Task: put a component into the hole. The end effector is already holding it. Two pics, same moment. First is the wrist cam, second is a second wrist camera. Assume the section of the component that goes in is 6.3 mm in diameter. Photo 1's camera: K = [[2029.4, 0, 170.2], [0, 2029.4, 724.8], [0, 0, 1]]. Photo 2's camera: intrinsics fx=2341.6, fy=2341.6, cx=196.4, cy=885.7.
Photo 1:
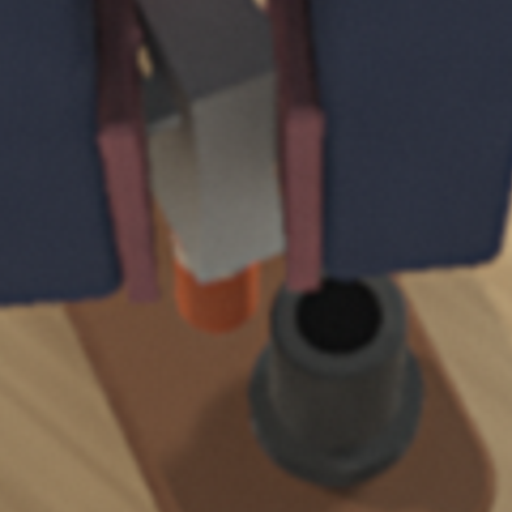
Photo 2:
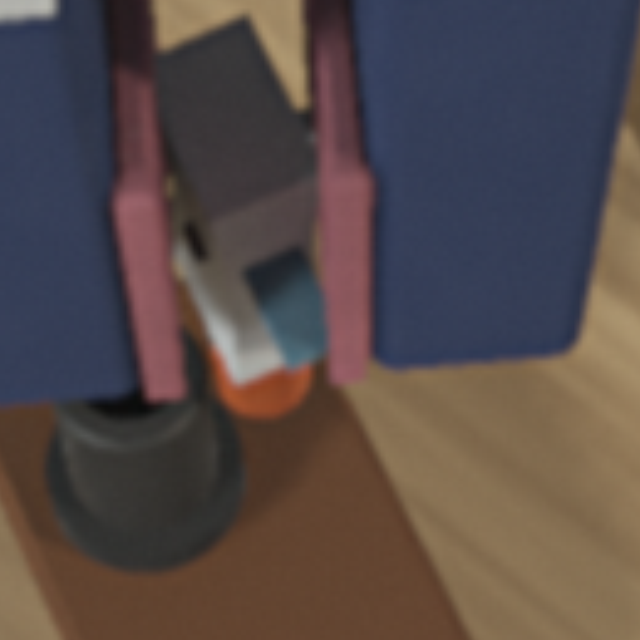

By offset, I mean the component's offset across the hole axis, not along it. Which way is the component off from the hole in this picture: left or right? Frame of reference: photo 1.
left

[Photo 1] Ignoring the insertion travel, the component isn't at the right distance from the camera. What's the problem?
It's too far from the camera.

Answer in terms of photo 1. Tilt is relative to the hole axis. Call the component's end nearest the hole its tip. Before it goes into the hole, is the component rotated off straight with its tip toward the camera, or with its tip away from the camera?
It's rotated with its tip toward the camera.

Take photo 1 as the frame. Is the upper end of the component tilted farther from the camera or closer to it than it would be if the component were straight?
farther

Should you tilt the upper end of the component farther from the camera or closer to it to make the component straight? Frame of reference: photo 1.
closer
